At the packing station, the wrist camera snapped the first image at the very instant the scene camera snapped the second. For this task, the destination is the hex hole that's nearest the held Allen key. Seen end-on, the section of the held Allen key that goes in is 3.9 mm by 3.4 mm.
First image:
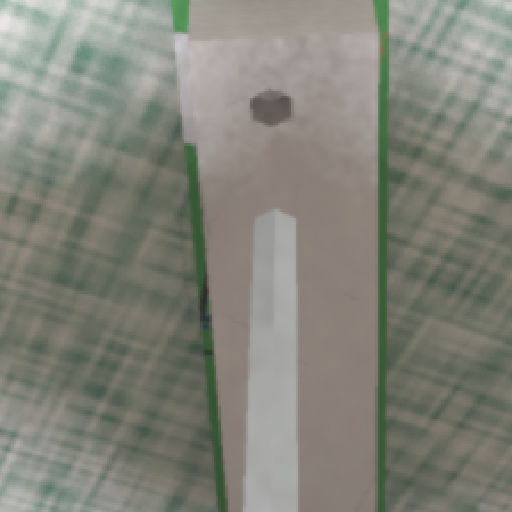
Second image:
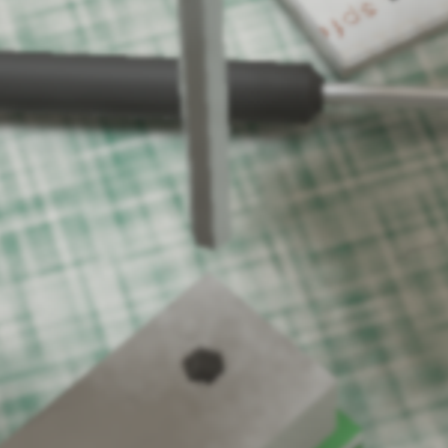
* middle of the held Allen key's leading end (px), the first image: (275, 226)
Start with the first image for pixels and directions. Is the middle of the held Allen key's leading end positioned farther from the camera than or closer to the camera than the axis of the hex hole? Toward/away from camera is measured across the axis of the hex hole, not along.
closer
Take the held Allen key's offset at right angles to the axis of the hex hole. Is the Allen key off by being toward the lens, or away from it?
Toward the lens, 1.7 mm.
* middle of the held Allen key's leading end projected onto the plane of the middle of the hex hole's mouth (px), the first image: (269, 94)
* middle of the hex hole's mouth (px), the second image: (203, 365)
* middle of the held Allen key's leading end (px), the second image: (210, 235)
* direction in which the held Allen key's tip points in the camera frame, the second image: [0.06, 0.58, 0.81]
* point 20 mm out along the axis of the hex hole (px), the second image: (197, 247)
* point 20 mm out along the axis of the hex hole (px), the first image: (277, 242)
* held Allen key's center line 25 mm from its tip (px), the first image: (271, 452)
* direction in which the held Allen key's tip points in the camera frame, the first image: [0.02, -0.54, 0.84]
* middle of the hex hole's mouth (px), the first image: (271, 109)
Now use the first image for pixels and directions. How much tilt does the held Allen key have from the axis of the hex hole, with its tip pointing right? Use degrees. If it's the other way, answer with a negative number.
2
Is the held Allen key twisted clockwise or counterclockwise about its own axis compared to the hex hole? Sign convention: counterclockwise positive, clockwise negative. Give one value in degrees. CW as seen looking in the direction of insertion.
-3
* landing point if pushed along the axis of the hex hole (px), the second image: (215, 354)
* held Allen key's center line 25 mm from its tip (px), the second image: (201, 44)
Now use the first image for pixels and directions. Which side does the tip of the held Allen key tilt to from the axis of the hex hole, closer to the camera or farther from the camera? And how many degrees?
farther, 1 deg
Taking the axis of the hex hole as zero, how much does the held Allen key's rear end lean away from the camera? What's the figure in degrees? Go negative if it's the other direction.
-1
